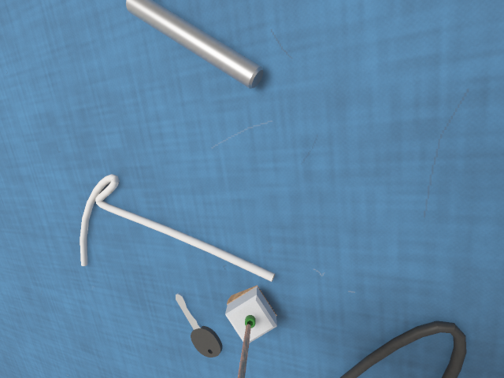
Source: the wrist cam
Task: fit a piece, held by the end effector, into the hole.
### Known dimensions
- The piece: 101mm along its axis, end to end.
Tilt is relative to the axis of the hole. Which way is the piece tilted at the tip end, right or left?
Right

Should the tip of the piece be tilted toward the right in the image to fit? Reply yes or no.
no
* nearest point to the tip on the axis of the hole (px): (249, 330)
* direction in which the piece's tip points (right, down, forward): [0.08, -0.04, 1.00]

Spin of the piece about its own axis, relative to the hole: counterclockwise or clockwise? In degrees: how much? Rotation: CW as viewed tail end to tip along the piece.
Hard to tell from this view: somewhere between 23° clockwise and 22° counterclockwise. I'd look again from closer, or from another side.
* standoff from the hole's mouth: 7.3 mm
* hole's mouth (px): (250, 323)
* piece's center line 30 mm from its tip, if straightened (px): (245, 362)
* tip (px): (248, 326)
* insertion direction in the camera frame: [0.04, -0.05, 1.00]

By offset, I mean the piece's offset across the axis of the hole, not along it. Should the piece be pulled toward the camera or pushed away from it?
pushed

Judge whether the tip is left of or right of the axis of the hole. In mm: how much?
left, 0.7 mm

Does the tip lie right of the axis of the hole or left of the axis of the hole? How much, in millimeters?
left, 0.7 mm
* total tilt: 2°
